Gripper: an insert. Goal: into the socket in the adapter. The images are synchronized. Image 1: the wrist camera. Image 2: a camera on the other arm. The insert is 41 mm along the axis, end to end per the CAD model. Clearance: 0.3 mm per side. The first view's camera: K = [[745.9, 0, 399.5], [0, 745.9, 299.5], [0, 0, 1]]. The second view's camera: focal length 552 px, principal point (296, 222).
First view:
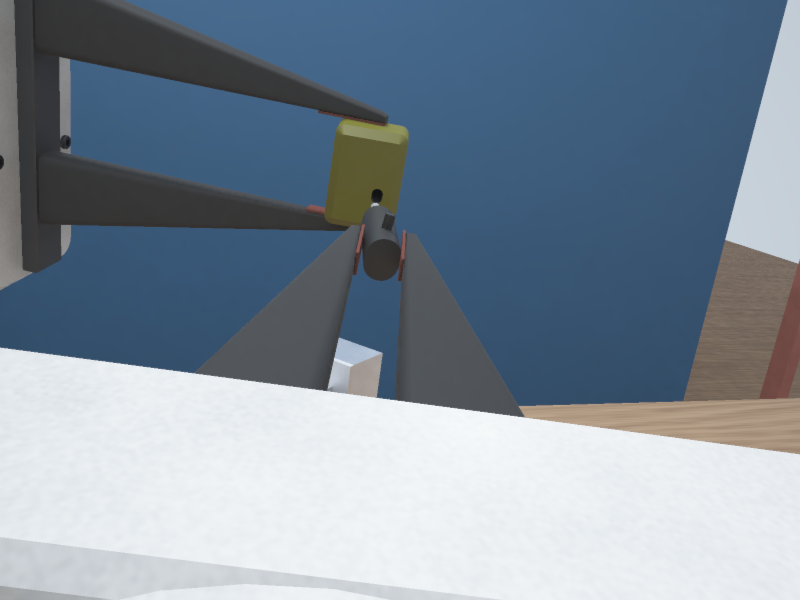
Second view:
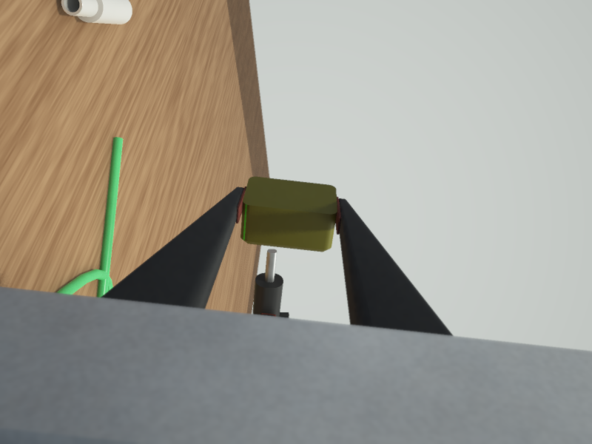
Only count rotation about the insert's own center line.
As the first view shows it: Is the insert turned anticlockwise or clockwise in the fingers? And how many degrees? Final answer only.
9° clockwise
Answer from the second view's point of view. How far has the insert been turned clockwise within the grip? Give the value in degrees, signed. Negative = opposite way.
-9
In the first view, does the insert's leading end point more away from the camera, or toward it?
away
